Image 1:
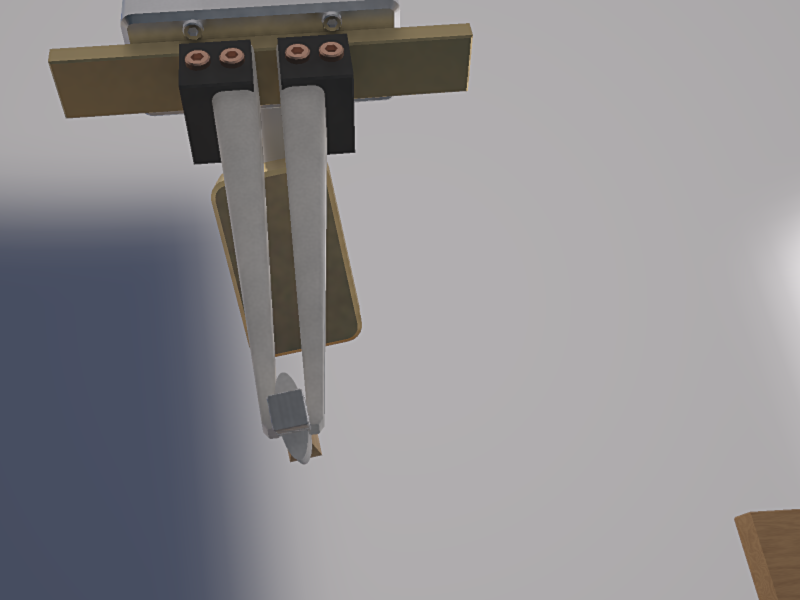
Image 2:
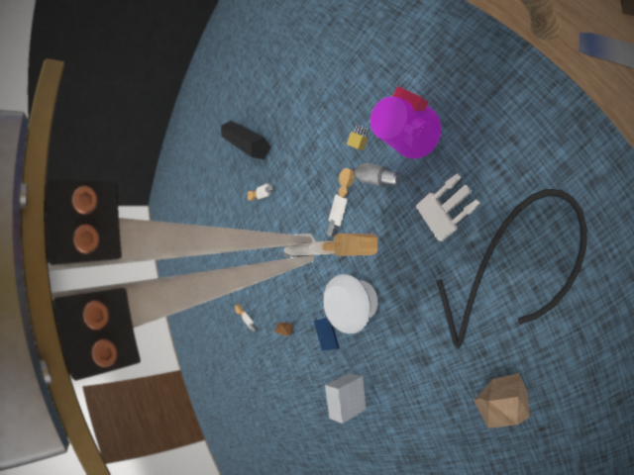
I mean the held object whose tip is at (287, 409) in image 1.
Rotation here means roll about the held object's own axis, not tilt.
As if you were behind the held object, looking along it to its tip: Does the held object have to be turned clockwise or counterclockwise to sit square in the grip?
counterclockwise

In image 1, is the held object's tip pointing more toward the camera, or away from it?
toward
